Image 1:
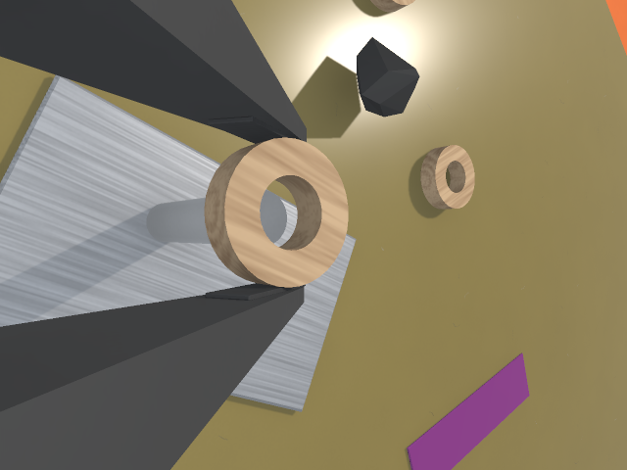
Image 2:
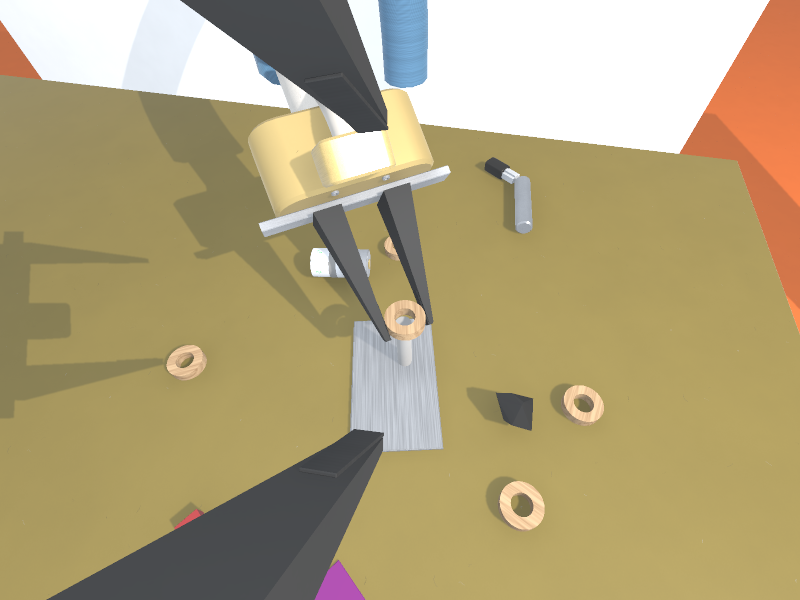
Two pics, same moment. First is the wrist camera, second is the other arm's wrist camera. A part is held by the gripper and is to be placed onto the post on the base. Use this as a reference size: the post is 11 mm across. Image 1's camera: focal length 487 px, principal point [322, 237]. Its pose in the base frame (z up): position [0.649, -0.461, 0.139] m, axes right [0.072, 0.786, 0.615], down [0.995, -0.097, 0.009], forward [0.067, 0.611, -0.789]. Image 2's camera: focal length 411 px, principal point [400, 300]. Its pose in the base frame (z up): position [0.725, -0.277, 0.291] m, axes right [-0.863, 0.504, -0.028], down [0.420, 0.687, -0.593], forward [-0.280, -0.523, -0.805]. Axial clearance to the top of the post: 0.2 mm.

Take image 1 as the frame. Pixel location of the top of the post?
[263, 218]

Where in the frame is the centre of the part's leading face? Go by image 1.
[268, 214]

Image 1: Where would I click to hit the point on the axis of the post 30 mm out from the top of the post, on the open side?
[369, 213]

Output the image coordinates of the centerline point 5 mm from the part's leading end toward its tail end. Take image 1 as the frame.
[282, 213]

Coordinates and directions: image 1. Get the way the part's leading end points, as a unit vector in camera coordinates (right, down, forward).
[-0.62, -0.01, 0.78]

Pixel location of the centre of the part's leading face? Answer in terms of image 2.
[405, 323]

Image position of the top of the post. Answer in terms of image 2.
[403, 322]

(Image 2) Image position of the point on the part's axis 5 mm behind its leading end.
[404, 319]

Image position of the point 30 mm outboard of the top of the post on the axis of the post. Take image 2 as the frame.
[402, 296]

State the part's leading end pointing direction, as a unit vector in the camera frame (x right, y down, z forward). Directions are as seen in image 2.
[0.02, 0.59, 0.81]

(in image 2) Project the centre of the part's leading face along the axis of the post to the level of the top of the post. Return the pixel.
[405, 323]

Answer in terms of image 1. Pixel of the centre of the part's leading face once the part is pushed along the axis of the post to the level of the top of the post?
[268, 214]

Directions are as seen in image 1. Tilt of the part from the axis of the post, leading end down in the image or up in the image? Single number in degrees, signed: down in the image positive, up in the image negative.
+0.1

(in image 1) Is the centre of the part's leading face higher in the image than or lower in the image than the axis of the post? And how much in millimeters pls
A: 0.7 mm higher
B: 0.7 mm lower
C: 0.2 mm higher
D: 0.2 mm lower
A

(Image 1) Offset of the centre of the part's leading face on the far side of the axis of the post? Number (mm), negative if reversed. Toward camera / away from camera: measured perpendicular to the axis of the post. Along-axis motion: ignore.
+1.0

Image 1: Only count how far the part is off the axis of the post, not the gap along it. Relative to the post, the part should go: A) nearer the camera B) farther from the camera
A

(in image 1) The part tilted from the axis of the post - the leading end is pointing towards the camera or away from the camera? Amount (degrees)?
towards, 0.4°
